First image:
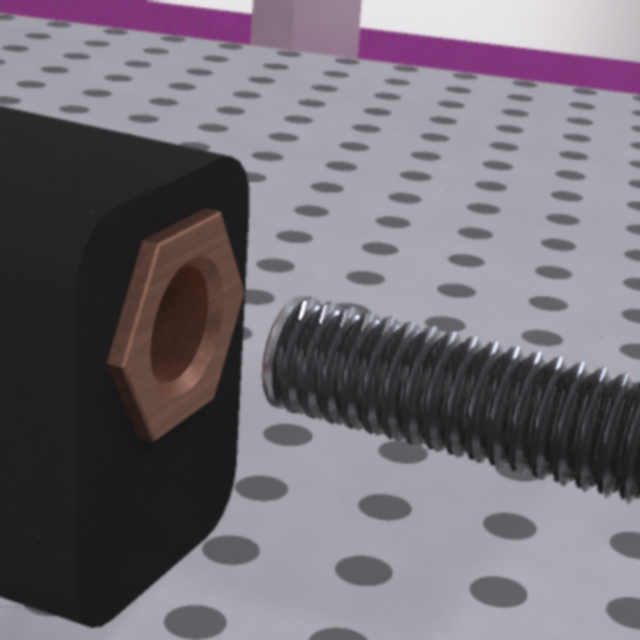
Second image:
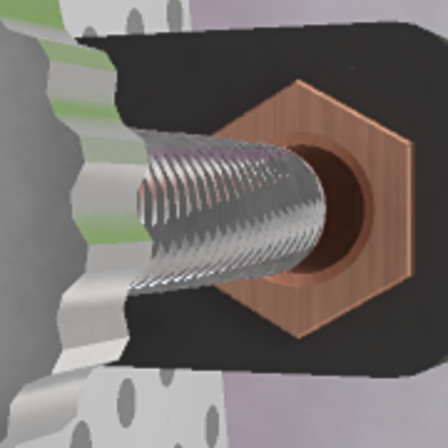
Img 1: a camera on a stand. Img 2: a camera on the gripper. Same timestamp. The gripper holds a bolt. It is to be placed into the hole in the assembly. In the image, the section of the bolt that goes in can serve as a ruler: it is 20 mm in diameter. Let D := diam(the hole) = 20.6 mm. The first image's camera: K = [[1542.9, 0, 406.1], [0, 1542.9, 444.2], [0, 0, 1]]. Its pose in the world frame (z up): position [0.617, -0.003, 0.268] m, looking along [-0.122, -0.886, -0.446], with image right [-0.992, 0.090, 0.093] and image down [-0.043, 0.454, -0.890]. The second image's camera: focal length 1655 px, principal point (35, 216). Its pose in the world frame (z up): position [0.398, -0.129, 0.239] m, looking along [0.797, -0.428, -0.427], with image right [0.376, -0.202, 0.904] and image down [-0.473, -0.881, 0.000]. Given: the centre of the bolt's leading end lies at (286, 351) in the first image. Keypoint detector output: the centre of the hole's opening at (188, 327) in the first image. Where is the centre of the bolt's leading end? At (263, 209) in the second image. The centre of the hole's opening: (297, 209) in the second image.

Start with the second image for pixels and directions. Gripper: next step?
It's lined up and straight, so guide it straight in.
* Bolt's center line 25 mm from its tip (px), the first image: (425, 386)
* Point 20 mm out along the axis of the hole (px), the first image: (293, 354)
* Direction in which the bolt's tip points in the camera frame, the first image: [-0.92, -0.25, 0.30]
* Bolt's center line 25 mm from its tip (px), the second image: (206, 210)
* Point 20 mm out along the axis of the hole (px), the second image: (258, 209)
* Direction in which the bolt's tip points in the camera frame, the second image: [0.43, -0.01, 0.90]
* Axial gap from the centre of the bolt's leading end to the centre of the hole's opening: 18.7 mm
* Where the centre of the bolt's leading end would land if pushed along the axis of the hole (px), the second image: (298, 209)
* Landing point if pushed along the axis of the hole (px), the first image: (188, 325)
